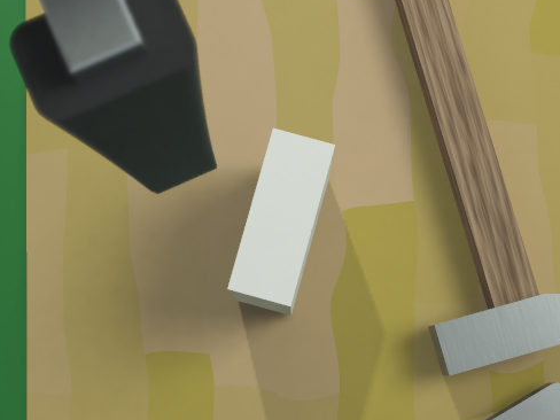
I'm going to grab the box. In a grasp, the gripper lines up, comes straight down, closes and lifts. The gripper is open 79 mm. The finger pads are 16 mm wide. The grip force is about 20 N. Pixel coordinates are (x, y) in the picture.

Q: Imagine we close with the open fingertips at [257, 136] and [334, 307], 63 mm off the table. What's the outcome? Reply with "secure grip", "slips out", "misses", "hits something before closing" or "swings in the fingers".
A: secure grip
